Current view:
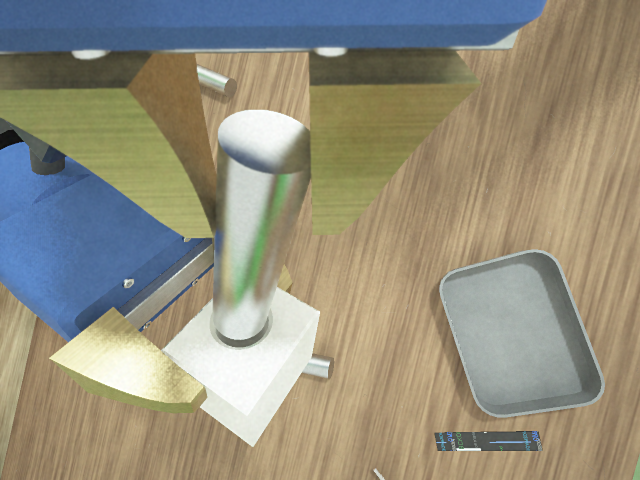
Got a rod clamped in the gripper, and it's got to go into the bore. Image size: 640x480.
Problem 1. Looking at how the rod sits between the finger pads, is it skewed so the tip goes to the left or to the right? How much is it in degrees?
left, 14 degrees
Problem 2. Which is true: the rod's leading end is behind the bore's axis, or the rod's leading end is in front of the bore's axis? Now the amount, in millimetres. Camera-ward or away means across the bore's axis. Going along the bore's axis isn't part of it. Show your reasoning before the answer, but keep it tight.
Tip at (240, 313), bore at (241, 320)
Gap along the axis ≈ 9.6 mm
Pushed straight in, it lands at (241, 324)
Its miss has a component of 4.2 px toward the viewer
Scale that way ≈ 1.91 px/mm
Offset = 4.2 / 1.91 = 2.2 mm
Final answer: in front, 2.2 mm
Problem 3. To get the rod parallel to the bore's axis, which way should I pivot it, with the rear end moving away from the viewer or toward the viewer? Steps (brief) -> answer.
If it were straight, the rod would be seen about 31° from end-on
It's seen about 25° from end-on
Its rear end leans 31 - 25 = 6° toward the viewer, so its tip points away from the viewer
Final answer: away
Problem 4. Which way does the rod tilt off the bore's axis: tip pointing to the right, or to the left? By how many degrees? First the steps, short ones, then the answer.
Tip at (240, 313)
50 mm back along its center line: (251, 248)
If it were straight, that would be at (229, 237)
The difference has a component of 19.8 px to the right
At about 3.07 px/mm, that's 19.8 / 3.07 = 6.4 mm
Its rear end leans asin(6.4 / 50) = 7° that way, so its tip points to the left
Final answer: left, 7 degrees
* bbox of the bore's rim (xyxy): [214, 297, 268, 345]
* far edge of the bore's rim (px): (238, 297)
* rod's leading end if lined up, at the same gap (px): (240, 309)
